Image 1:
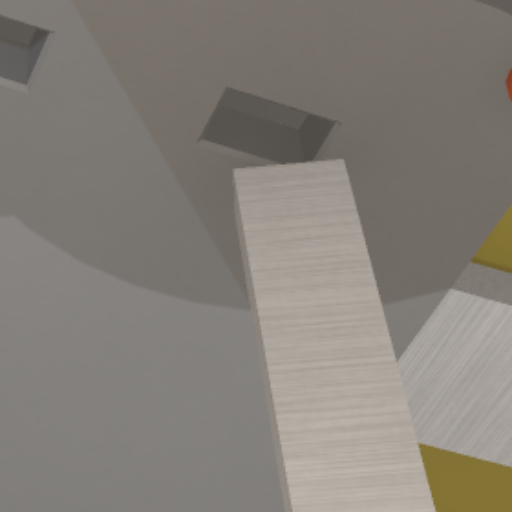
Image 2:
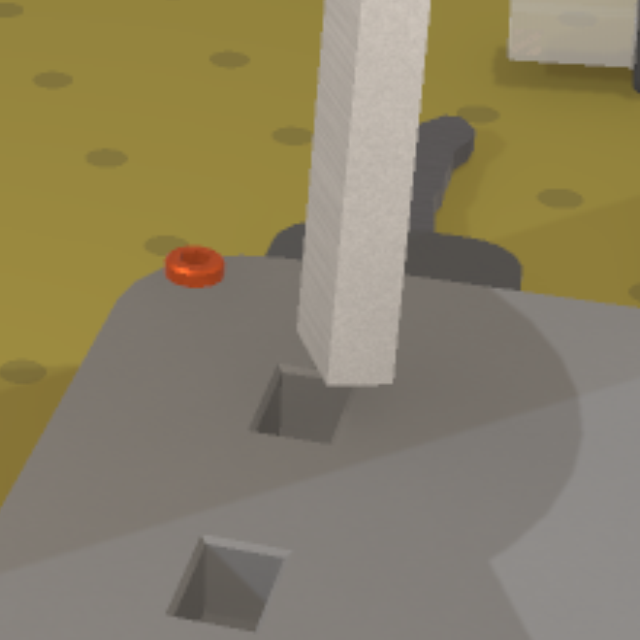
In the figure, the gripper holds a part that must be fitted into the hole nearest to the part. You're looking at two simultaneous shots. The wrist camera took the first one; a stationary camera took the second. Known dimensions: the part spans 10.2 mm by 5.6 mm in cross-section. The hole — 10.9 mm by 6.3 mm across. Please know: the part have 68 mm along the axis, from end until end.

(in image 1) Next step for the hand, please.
Tilt the part's back end 2 degrees left and 3 degrees to the near side, pivoting on its leading end. Twist it 26 degrees clockwise, as seen from its back end. Move the part 1.0 mm left and 3.7 mm to the near side. Then slide it straight in.
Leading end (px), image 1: [288, 186]
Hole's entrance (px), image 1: [268, 134]
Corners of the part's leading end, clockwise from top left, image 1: [233, 168], [343, 158], [342, 202], [234, 212]
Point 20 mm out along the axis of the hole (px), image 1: [290, 279]
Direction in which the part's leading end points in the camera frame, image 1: [-0.02, -0.64, 0.77]
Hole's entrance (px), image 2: [305, 403]
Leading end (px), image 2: [343, 357]
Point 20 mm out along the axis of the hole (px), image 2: [313, 197]
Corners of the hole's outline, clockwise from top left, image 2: [282, 367], [354, 378], [329, 441], [254, 428]
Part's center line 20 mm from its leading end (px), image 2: [363, 144]
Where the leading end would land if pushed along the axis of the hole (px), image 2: [342, 392]
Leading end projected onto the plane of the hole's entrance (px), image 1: [284, 162]
